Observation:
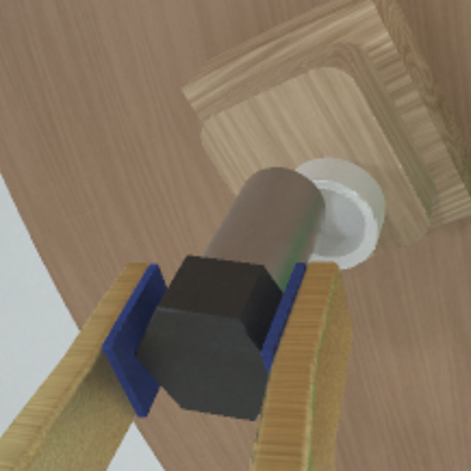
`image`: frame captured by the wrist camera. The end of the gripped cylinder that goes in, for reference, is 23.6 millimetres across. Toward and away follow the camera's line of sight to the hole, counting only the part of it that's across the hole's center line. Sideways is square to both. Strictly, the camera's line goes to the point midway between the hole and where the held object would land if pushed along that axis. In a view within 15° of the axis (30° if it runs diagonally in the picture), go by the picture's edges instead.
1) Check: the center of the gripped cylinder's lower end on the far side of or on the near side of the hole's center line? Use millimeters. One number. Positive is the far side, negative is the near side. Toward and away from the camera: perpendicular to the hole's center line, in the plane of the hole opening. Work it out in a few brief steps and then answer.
Tip at (284, 202), hole at (324, 227)
Gap along the axis ≈ 21.1 mm
Pushed straight in, it lands at (305, 162)
Its miss has a component of 52.0 px to the near side
Scale that way ≈ 2.77 px/mm
Offset = 52.0 / 2.77 = 18.8 mm
So: -18.8
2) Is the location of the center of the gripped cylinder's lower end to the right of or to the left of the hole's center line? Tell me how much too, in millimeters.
13.1 mm left
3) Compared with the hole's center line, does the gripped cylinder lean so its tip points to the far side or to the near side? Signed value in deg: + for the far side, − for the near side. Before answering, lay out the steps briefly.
If it were straight, the gripped cylinder would be seen about 38° from end-on
It's seen about 37° from end-on
Its back end leans 38 - 37 = 1° to the near side, so its tip points to the far side
So: 1
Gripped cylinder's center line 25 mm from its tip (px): (256, 260)
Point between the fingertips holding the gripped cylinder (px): (236, 300)
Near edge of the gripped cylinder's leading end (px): (296, 173)
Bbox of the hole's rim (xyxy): [284, 192, 364, 260]
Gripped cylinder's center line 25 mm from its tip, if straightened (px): (256, 261)
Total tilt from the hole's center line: 1°
